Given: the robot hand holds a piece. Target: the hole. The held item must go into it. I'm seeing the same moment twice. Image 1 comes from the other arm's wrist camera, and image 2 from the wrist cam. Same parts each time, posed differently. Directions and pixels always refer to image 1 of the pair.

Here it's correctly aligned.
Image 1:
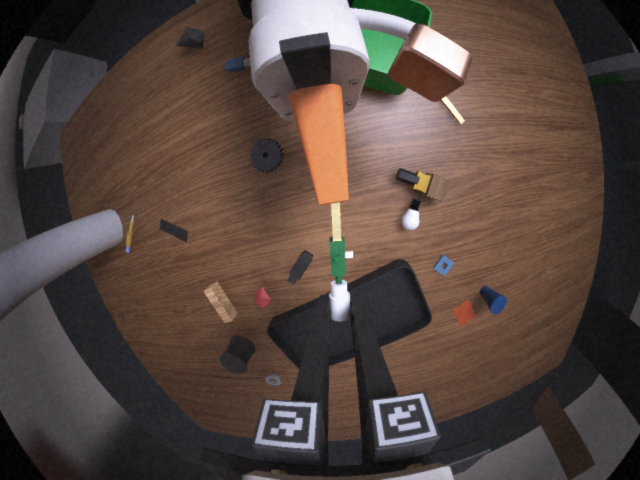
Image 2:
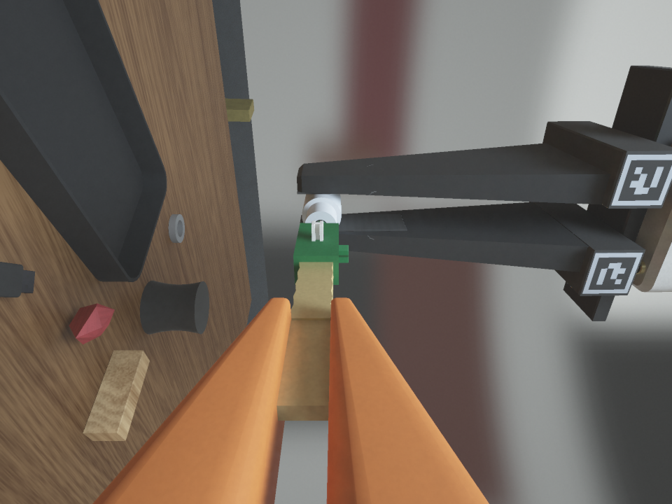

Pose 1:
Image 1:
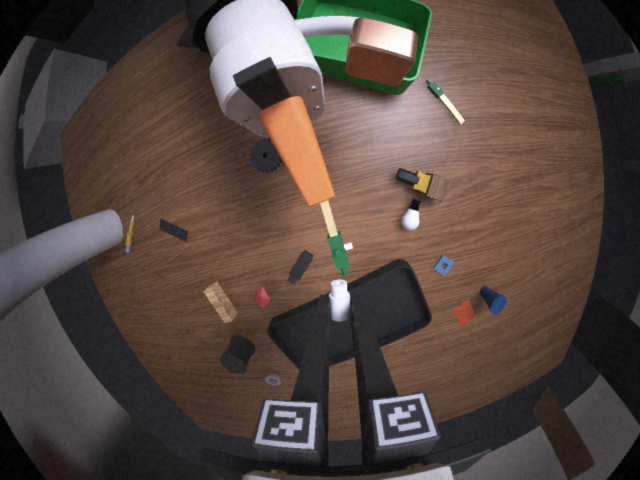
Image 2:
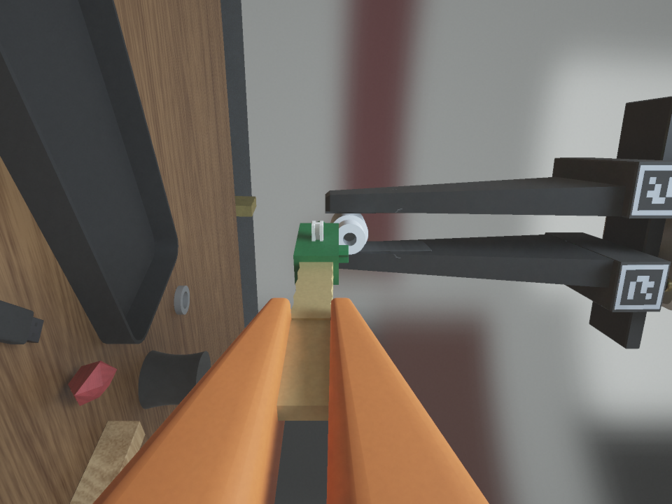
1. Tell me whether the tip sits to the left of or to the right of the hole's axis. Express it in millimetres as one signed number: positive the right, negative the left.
4.2
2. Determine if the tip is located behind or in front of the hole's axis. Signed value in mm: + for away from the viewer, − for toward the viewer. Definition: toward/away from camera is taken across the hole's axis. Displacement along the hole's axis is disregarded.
9.3
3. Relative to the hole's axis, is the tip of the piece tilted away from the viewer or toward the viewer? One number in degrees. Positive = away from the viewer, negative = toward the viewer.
0
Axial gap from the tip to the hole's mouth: 1.4 mm
